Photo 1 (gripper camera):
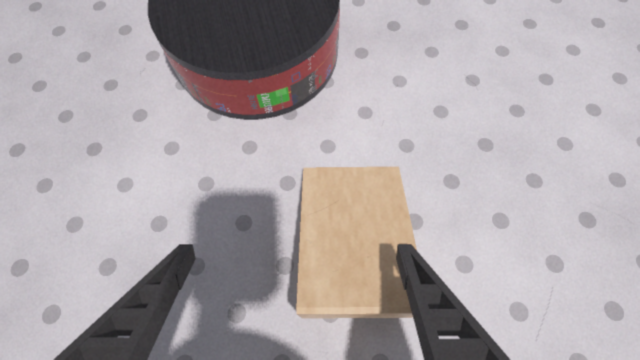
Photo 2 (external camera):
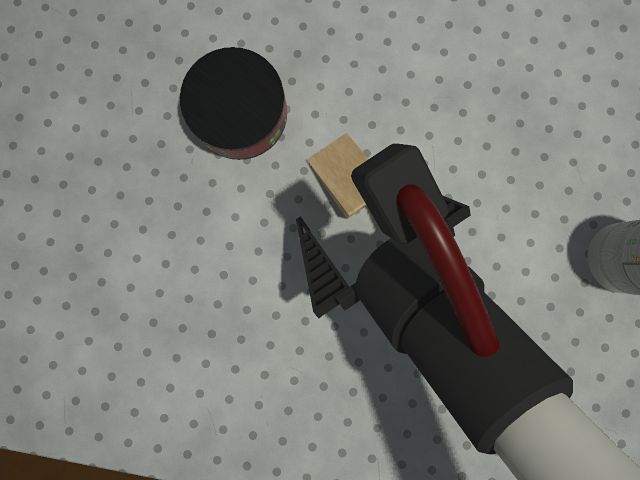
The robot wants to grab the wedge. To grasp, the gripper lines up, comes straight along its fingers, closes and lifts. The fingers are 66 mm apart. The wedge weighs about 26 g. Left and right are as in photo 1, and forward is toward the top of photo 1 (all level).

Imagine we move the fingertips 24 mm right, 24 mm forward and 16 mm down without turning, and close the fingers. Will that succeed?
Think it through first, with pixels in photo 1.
Open fingertips: (275, 197) and (445, 197)
Their height above the table: 18 mm
Way in: clear.
Between the pads: nothing. They close 4 mm to the side of it.
Answer: No
